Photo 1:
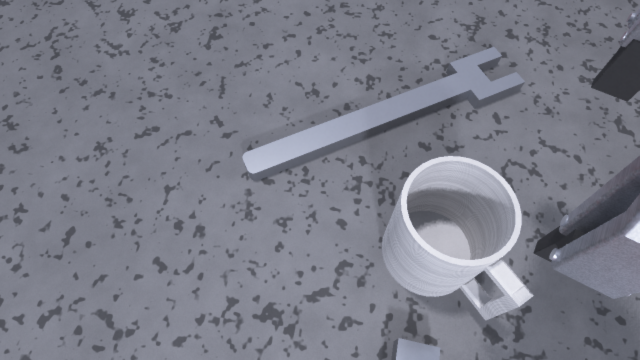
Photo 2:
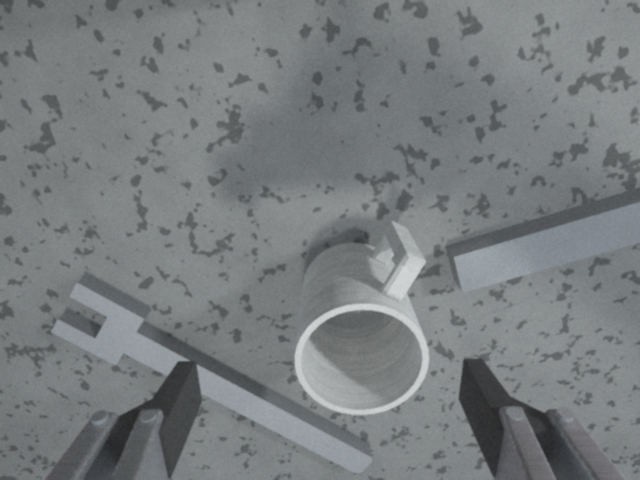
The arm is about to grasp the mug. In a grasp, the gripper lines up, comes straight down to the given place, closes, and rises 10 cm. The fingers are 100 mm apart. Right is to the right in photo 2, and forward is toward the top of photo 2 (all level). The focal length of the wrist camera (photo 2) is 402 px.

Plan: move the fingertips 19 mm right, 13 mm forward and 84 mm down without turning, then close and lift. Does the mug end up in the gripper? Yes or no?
Yes
